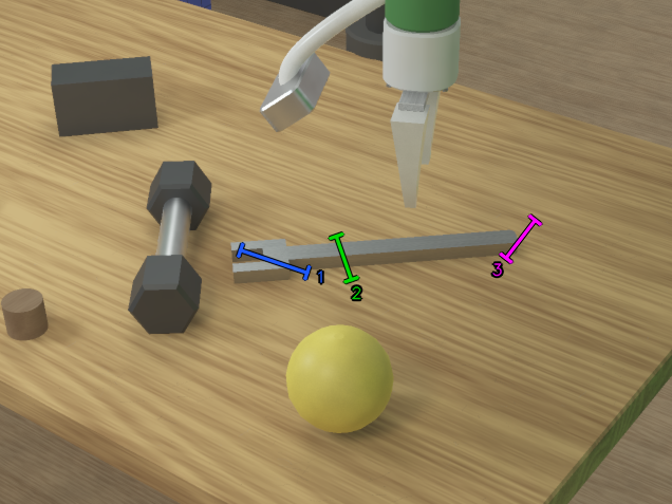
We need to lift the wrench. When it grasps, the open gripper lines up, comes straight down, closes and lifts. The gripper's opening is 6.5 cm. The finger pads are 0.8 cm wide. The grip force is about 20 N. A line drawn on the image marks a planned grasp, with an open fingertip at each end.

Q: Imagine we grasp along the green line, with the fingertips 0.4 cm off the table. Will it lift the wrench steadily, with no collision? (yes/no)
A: yes
